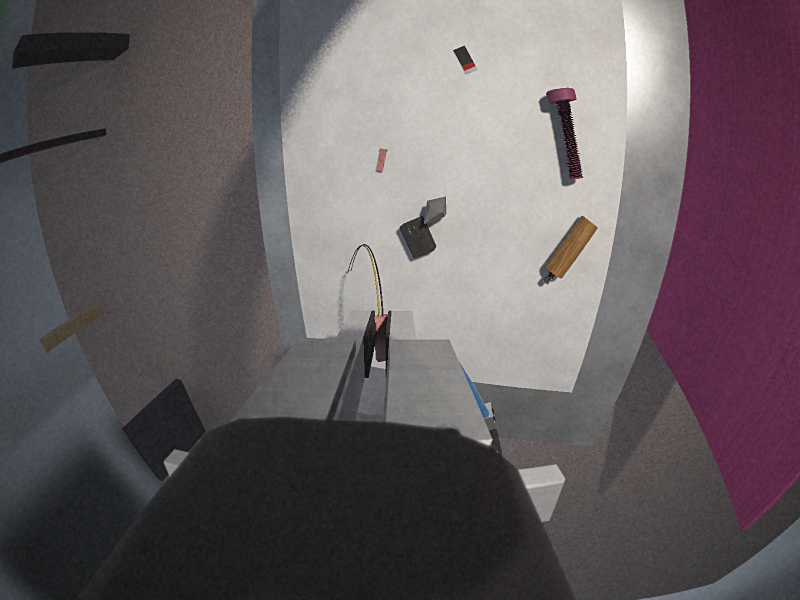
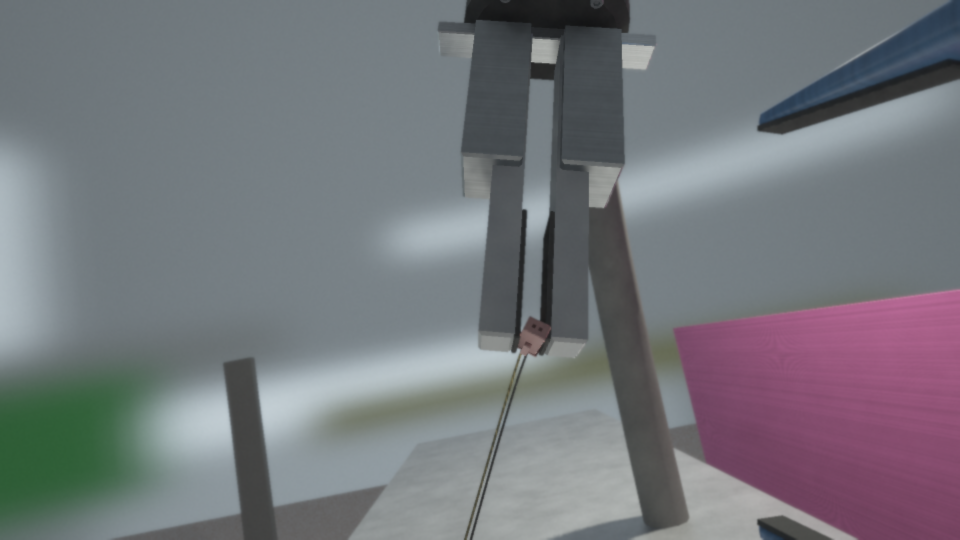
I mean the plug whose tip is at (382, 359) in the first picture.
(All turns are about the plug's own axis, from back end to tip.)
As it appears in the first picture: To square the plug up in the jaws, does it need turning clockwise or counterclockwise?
Clockwise
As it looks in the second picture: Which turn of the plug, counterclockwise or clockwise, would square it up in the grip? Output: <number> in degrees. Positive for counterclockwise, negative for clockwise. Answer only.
23
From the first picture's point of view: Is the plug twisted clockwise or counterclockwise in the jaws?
Counterclockwise
